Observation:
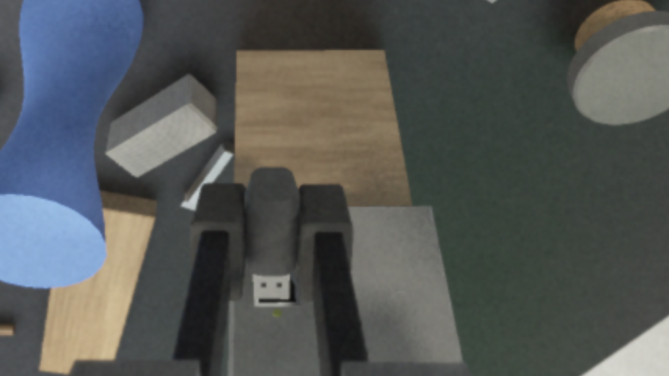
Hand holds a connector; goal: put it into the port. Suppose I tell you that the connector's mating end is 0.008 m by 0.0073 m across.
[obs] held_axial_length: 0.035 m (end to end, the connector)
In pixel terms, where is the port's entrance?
[276, 288]
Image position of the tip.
[271, 286]
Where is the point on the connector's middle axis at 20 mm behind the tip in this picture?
[271, 232]
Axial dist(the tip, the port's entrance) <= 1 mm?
yes
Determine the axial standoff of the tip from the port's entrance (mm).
0.2
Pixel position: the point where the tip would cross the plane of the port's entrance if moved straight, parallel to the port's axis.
[271, 286]
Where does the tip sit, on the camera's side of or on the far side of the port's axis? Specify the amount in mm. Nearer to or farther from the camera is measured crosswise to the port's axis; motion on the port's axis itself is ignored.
0.5 mm to the far side
